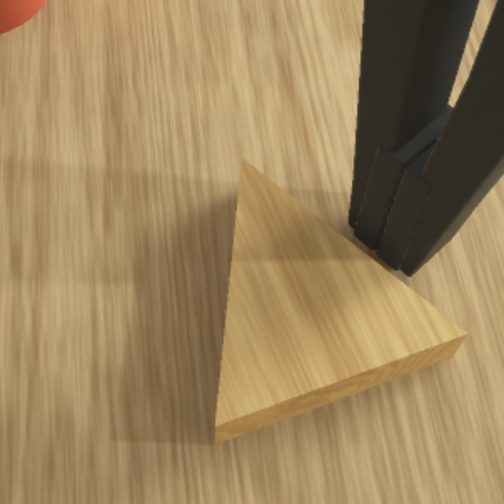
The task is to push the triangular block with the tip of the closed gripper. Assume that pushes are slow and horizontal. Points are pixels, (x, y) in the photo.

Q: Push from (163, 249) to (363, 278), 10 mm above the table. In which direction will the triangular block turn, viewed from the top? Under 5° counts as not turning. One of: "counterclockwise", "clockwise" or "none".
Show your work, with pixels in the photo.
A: In the photo, it goes mostly right.
The center of mass is at (304, 311).
The push's line passes above the center of mass.
Pushing right, above the center of mass, turns it clockwise.
Answer: clockwise
